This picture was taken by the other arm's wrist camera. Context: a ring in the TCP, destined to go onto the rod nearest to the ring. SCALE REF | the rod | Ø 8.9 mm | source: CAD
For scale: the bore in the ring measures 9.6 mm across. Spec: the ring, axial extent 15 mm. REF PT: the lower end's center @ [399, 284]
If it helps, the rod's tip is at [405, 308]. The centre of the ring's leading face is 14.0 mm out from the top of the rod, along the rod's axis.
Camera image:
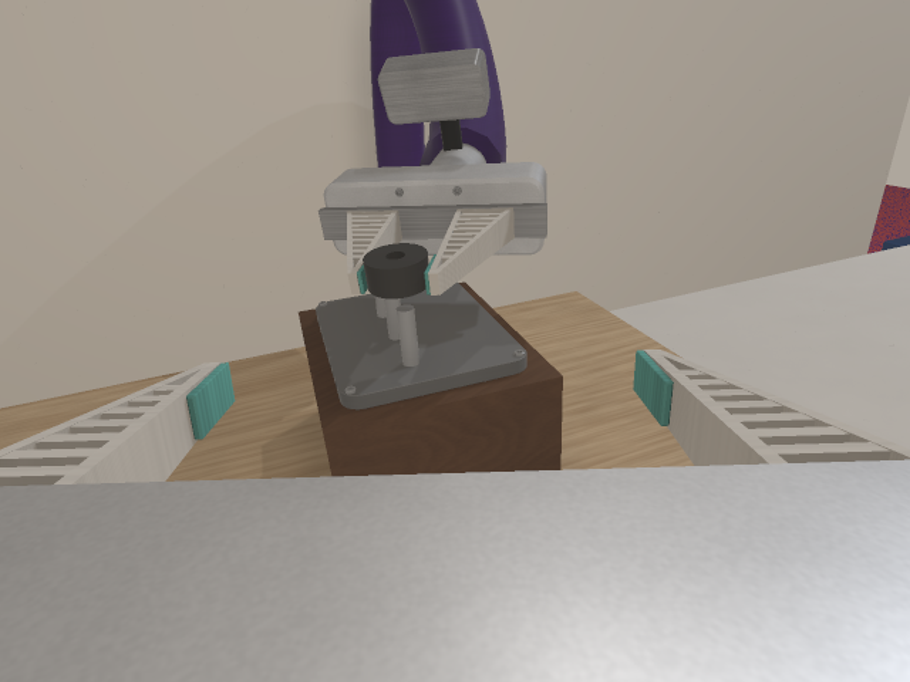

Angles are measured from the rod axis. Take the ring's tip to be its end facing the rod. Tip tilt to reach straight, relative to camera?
5° toward the camera.
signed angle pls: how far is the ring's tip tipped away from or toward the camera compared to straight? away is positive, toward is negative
+5°
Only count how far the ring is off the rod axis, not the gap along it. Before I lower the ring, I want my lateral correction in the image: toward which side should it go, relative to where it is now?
The right.
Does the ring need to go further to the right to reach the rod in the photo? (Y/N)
Y
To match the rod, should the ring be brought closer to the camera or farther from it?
Farther
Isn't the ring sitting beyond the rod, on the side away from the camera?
No
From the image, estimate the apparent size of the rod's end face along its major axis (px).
18
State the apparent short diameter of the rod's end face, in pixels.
7
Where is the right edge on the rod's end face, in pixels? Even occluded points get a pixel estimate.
[413, 307]
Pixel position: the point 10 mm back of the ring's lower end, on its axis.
[396, 265]
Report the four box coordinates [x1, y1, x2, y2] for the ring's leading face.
[368, 271, 430, 299]
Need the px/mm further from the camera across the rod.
0.8
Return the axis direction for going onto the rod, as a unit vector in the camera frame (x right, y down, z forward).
[0.07, 0.89, 0.44]
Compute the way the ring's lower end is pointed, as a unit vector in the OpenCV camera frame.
[0.08, 0.85, 0.52]
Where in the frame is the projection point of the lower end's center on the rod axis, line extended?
[402, 281]
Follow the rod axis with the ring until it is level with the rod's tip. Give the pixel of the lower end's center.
[402, 311]
